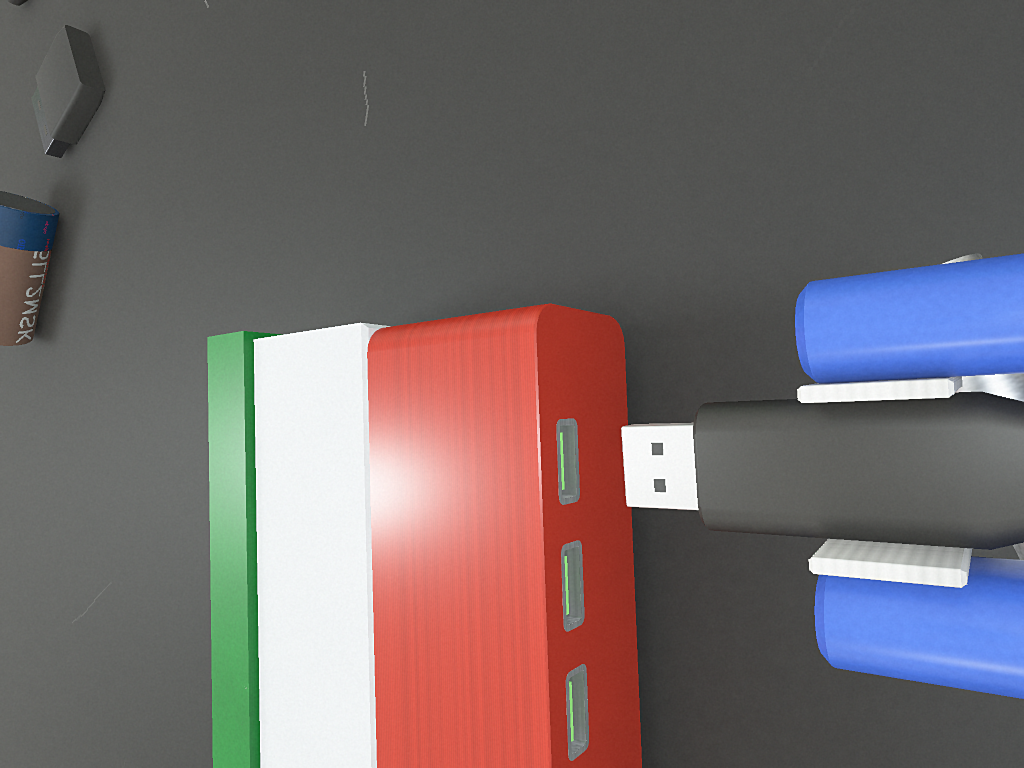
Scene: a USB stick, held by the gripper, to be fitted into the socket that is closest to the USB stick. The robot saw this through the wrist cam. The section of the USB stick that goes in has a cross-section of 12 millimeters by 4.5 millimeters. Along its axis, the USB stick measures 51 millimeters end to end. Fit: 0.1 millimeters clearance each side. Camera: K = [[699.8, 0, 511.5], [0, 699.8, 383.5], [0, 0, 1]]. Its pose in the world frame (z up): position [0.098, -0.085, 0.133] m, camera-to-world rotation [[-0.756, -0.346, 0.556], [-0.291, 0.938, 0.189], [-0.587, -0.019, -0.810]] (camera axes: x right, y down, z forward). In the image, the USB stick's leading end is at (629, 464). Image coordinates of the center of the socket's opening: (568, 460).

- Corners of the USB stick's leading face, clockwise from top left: (620, 426), (633, 423), (638, 501), (625, 506)
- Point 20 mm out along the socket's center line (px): (680, 462)
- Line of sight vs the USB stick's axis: 64°
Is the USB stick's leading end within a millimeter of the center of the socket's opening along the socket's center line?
No
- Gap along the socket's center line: 14.1 mm
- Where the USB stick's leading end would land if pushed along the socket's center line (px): (551, 463)
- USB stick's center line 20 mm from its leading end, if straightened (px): (764, 466)
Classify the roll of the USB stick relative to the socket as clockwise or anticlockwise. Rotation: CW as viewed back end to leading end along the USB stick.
Anticlockwise
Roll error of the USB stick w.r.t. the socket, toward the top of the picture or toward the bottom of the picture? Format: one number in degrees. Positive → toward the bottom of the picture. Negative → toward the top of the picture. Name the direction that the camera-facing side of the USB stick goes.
3
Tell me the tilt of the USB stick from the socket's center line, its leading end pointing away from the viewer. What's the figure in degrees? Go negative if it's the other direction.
0
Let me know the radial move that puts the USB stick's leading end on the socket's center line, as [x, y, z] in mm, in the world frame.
[0.0, -0.1, -5.2]
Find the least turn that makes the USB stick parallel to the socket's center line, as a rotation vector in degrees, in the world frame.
[0, 0, 0]
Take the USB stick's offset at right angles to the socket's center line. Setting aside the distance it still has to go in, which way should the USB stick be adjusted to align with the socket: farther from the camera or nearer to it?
Farther
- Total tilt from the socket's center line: 0°
